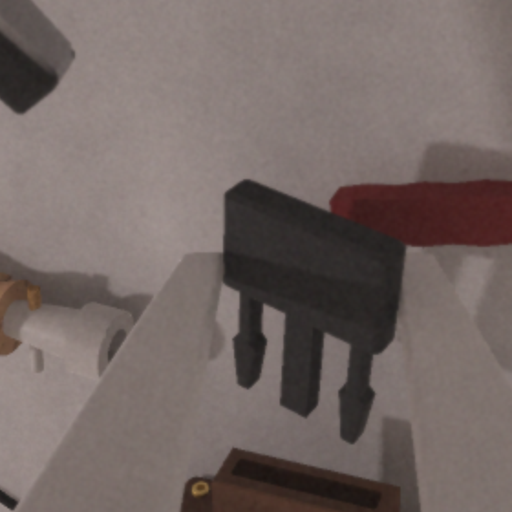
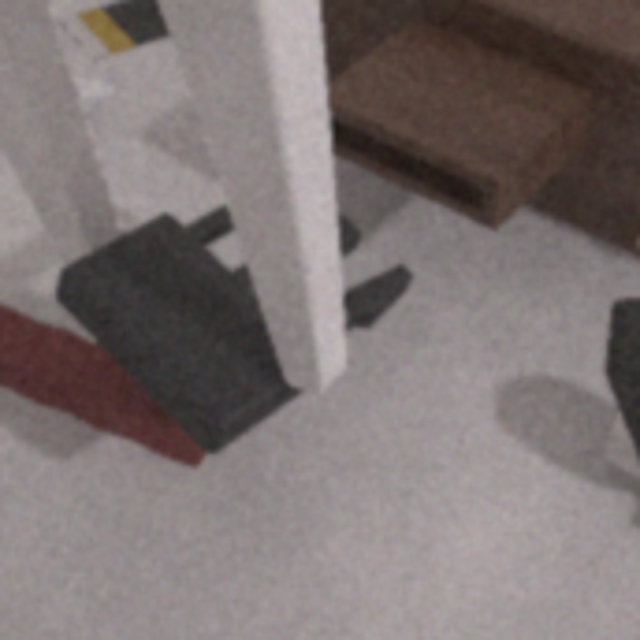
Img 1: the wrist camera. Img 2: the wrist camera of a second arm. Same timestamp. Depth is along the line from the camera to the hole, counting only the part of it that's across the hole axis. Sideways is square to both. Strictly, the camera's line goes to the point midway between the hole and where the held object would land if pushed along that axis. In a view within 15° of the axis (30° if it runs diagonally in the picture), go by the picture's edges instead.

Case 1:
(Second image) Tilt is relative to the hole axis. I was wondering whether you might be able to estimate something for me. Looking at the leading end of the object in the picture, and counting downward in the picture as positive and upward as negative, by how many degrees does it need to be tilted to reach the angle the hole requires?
-7°
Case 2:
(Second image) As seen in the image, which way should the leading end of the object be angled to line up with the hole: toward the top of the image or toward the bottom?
top
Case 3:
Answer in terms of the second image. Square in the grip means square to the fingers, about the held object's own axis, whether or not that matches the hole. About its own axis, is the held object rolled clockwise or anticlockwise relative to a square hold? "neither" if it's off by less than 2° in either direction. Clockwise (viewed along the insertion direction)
Clockwise
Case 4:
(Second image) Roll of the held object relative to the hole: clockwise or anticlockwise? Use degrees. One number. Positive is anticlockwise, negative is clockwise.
-14
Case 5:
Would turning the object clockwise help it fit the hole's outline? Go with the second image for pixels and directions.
No.
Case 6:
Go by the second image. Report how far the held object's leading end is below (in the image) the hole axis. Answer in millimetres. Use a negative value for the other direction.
2
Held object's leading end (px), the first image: (298, 406)
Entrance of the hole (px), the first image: (305, 483)
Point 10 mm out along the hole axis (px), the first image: (305, 444)
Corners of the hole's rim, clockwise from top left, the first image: (239, 457), (383, 492), (376, 510), (229, 474)
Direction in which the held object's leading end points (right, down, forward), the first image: [-0.07, 0.87, 0.49]
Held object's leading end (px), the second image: (347, 228)
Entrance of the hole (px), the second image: (402, 162)
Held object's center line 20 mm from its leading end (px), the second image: (260, 282)
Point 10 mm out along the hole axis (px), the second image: (368, 192)
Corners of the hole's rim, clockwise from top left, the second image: (327, 115), (484, 188), (480, 212), (326, 139)
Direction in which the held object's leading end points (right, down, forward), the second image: [0.68, -0.42, 0.59]
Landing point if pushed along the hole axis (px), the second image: (410, 173)
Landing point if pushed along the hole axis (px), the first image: (300, 476)
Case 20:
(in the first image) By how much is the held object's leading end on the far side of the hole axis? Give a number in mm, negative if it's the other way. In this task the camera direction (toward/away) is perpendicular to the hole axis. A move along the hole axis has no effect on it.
2
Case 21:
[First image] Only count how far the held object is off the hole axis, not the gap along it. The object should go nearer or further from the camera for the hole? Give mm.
Nearer, 2 mm.
